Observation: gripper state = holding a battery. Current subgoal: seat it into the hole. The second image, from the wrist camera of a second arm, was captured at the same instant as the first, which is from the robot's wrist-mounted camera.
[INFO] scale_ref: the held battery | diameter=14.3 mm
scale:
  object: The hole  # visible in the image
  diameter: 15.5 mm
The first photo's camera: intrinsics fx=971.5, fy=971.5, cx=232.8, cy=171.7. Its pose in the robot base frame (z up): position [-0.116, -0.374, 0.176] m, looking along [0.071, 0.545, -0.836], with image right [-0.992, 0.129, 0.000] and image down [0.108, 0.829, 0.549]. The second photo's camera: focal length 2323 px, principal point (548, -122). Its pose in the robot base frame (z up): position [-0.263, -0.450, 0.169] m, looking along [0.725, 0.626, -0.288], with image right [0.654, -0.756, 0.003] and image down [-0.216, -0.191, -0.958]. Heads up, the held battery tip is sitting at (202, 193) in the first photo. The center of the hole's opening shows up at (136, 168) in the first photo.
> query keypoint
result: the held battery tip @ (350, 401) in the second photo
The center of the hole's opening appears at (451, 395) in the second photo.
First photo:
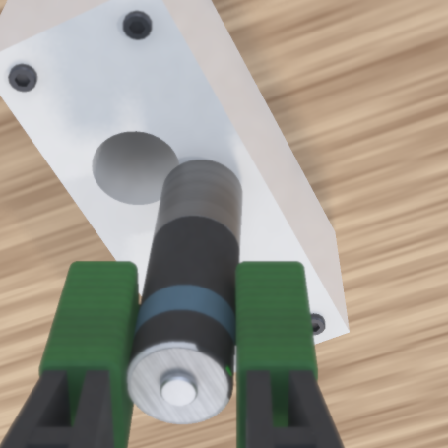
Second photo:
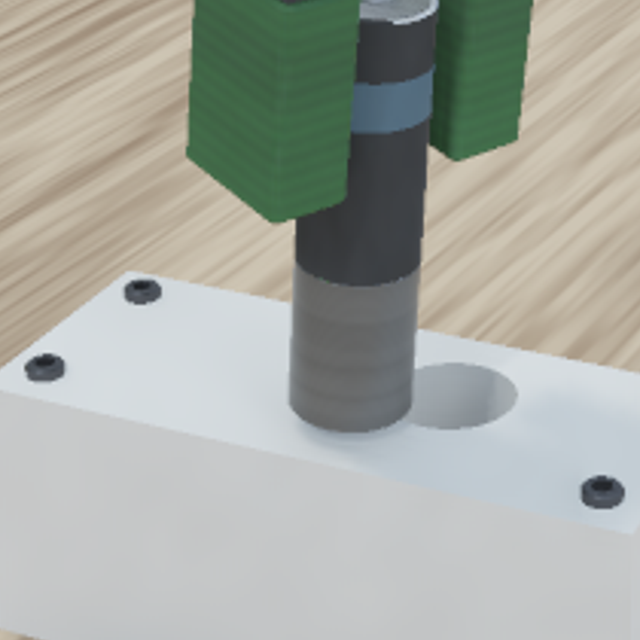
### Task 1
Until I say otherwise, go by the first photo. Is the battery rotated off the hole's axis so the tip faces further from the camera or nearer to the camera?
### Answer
Further
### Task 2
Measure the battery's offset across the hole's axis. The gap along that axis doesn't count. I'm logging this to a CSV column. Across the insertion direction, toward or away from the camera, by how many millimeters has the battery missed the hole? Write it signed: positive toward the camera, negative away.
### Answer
-2.6
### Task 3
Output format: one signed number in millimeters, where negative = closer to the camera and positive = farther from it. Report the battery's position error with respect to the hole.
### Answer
2.6
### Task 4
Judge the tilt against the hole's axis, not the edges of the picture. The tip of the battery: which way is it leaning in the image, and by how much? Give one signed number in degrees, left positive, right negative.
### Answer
-2°
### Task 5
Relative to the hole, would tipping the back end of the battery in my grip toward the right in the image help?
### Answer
Yes
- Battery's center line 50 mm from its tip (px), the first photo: (179, 386)
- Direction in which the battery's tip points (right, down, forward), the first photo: [0.03, -0.49, 0.87]
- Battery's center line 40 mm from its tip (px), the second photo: (367, 81)
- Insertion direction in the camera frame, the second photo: [0.00, 0.96, 0.29]
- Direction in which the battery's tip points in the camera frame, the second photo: [-0.07, 0.95, 0.32]
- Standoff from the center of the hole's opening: 1.8 mm
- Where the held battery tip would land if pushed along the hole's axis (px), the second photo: (350, 416)
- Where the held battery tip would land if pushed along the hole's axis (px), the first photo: (202, 187)
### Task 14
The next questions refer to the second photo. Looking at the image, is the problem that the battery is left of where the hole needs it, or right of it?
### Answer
It's left of it.
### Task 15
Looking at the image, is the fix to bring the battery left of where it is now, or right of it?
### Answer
The fix is to bring it right.
